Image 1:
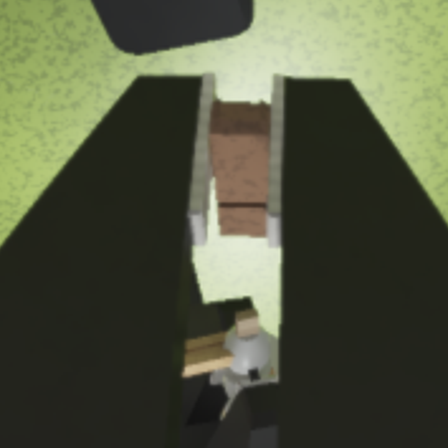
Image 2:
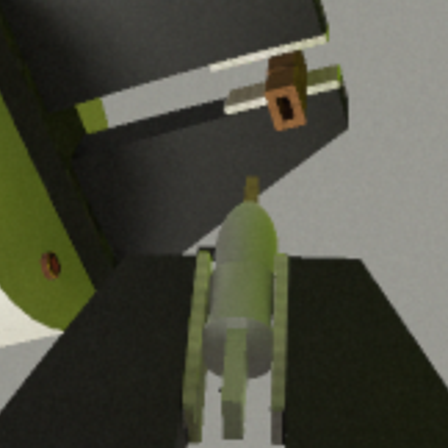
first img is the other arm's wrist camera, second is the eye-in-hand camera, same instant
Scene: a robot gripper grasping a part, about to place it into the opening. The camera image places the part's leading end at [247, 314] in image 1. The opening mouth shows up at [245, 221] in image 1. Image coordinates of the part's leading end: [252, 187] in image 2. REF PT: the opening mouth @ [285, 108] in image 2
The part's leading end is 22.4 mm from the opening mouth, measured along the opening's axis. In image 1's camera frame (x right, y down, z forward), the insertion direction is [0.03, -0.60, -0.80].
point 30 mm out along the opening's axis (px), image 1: [250, 313]
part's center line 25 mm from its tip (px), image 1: [246, 369]
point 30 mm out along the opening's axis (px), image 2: [277, 210]
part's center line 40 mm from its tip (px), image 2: [233, 407]
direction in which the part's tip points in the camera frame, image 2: [-0.01, -0.67, 0.75]
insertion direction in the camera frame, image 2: [0.00, -0.64, 0.77]
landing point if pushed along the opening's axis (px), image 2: [261, 115]
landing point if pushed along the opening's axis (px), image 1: [243, 245]
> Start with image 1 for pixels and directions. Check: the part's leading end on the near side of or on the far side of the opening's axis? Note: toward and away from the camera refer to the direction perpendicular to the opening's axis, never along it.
near side
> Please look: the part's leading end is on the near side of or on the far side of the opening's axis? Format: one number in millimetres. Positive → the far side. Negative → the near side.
-4
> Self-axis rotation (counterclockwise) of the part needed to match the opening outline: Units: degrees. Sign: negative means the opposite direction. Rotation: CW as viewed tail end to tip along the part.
17.0
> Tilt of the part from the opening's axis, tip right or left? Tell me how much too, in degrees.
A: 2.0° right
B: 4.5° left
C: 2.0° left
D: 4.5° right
A
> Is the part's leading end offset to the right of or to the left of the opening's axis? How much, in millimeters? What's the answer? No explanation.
0 mm
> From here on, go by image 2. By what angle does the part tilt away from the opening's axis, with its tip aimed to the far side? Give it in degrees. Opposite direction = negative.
-1.9
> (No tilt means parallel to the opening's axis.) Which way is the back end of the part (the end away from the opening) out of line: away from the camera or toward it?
Away from the camera
